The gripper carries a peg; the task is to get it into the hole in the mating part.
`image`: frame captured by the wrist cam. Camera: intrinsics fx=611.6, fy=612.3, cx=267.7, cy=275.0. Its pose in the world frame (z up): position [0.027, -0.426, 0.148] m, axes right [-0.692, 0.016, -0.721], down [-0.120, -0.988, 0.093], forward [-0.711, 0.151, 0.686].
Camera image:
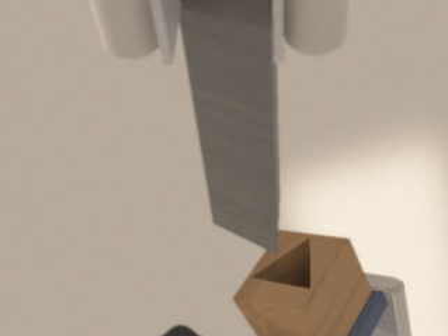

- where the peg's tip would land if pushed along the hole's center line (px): (284, 274)

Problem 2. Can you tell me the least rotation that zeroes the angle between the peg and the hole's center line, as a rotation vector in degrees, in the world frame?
[14, -19, 2]

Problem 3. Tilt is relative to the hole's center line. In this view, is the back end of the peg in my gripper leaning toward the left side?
No

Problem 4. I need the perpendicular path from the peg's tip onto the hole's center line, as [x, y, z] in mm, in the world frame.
[-1.2, 1.6, -0.3]
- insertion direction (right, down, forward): [0.39, 0.66, 0.64]

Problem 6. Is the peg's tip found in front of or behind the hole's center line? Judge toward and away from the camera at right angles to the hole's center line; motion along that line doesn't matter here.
in front
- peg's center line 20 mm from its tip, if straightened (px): (209, 137)

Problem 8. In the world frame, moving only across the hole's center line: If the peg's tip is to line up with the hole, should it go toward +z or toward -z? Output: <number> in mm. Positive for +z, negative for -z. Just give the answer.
-0.3

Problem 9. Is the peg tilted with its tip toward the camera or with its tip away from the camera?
It's tilted 18° with its tip away from the camera.

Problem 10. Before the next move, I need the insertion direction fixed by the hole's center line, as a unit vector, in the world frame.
[-0.80, -0.55, 0.22]
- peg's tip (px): (256, 223)
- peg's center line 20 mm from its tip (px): (251, 144)

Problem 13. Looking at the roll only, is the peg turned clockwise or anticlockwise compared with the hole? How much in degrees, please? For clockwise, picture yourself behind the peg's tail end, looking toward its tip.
clockwise, 2°
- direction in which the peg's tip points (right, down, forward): [0.03, 0.56, 0.83]
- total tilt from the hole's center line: 24°
